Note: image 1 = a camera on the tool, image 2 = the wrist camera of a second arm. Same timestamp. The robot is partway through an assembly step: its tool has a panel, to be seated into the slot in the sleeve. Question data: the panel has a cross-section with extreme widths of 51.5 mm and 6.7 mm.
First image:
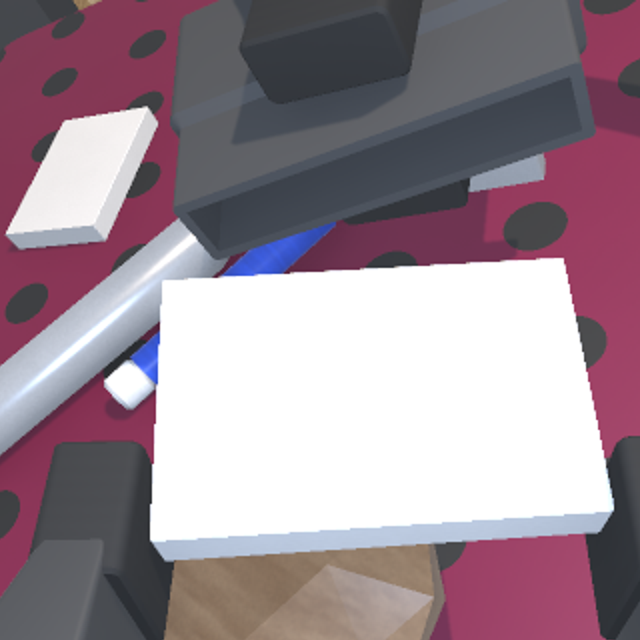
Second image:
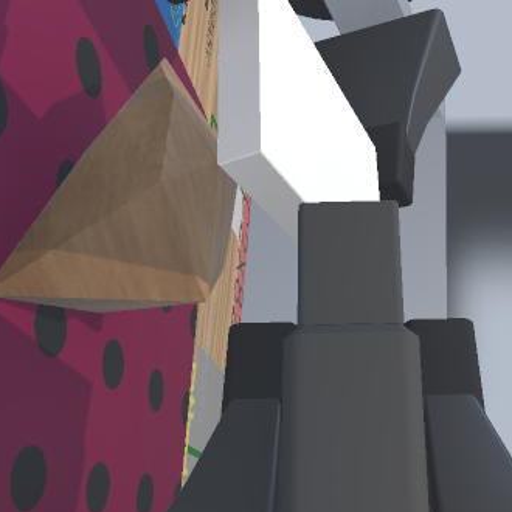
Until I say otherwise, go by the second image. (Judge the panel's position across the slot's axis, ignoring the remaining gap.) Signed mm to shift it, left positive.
-5 mm

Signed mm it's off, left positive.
5 mm

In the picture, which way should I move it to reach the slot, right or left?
right

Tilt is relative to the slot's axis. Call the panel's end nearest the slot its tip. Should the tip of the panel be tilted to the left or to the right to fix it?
The tip should be tilted to the left.

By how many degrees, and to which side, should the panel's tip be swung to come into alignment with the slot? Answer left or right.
2 degrees, left

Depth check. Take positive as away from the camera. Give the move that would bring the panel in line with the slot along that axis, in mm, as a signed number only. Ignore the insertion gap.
-4
